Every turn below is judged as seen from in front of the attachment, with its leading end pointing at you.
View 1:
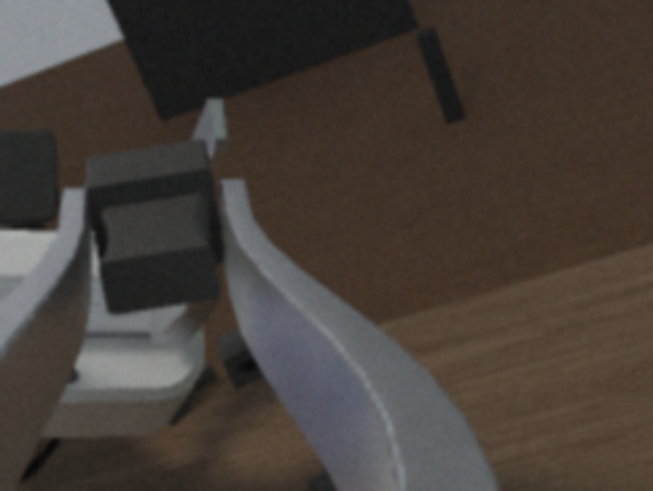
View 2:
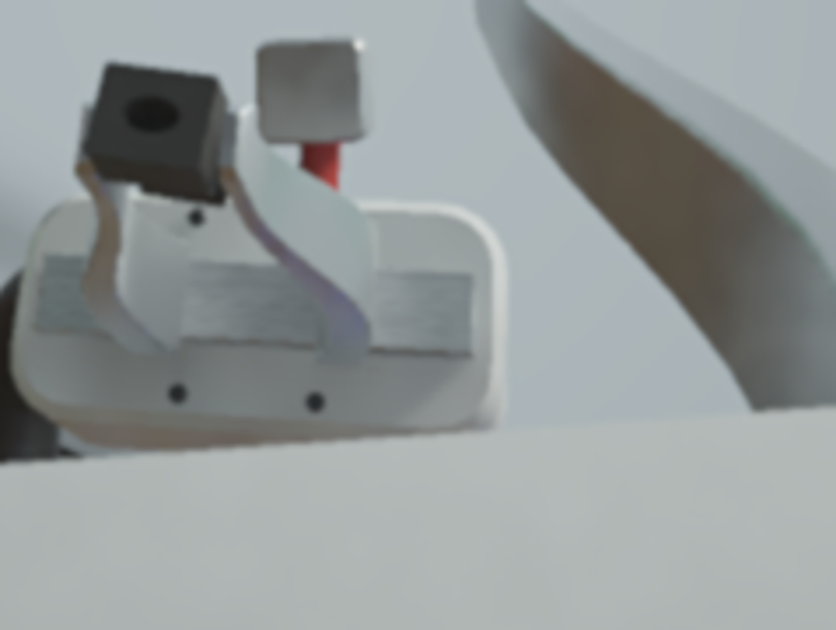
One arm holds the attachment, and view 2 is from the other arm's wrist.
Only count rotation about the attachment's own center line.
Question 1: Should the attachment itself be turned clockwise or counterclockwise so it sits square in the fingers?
Counterclockwise
